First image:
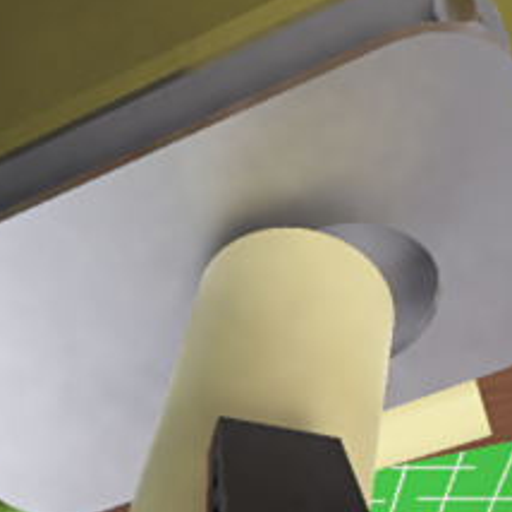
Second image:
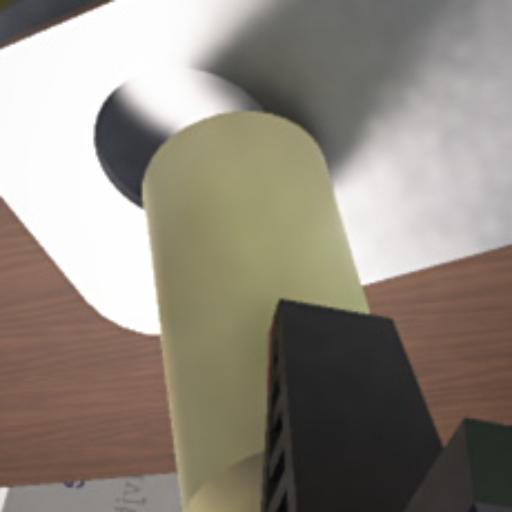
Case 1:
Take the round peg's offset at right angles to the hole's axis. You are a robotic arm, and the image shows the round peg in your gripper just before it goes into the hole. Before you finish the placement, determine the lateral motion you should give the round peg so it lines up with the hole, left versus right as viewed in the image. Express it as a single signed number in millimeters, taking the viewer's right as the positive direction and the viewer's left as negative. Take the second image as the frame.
-8 mm
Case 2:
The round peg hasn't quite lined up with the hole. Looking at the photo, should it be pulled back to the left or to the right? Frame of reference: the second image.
It should be pulled back to the left.
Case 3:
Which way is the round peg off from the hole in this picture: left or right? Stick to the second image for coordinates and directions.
right
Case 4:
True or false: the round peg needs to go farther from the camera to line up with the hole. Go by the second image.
False
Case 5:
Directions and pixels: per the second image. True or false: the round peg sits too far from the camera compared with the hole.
True
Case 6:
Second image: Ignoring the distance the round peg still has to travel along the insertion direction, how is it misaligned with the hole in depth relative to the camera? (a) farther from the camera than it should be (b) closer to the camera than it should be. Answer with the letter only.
a
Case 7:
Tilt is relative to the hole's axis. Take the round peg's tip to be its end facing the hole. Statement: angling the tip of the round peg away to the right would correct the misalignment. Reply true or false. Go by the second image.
true
